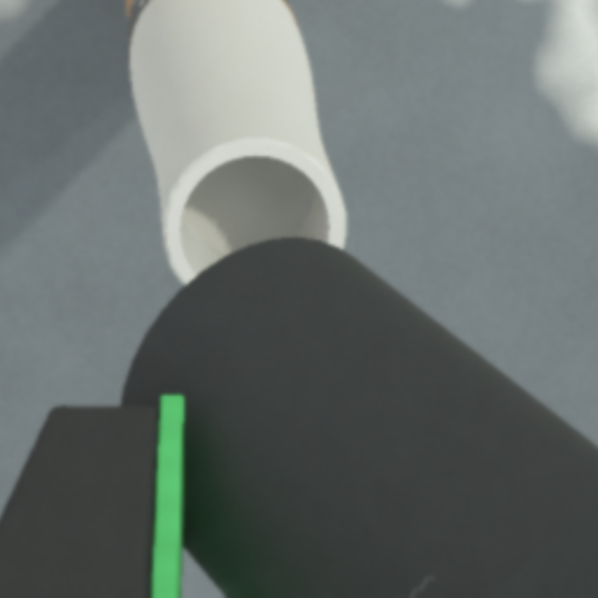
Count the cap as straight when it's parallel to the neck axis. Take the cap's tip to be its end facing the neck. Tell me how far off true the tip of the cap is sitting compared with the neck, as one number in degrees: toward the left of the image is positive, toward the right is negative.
23.9°

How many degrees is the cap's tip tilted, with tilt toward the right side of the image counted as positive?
-23.9°

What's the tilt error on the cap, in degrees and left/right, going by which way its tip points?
23.9° left

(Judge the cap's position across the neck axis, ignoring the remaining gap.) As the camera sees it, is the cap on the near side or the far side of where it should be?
the near side

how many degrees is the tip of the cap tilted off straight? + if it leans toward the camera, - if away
+13.4°

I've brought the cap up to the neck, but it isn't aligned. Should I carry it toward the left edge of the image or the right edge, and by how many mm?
The right edge, 2 mm

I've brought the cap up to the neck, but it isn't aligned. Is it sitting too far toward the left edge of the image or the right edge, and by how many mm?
The left edge, 2 mm

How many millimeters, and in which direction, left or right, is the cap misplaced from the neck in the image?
2 mm, left
